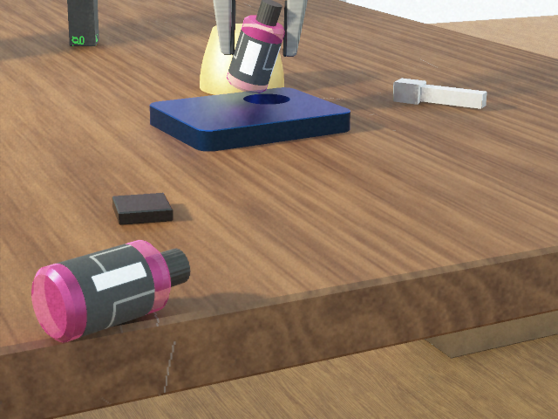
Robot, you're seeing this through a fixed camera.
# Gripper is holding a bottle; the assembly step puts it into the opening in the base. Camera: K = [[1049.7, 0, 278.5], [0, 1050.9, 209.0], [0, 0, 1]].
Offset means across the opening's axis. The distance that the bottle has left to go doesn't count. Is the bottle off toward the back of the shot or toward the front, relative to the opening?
Toward the back
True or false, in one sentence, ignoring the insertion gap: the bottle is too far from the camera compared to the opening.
True, it is too far from the camera.
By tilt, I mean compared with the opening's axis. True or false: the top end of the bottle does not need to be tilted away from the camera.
False
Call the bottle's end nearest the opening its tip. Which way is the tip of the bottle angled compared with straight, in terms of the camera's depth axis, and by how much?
Away from the camera, 6°
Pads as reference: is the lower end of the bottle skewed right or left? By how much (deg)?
left, 17°
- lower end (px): (245, 85)
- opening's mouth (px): (266, 99)
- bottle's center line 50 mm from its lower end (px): (270, 8)
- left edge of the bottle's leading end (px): (228, 80)
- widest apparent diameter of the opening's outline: 47 px
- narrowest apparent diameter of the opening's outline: 11 px
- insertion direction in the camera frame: [-0.01, 0.95, 0.33]
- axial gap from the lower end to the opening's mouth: 5.5 mm
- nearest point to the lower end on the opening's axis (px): (266, 89)
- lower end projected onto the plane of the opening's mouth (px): (245, 94)
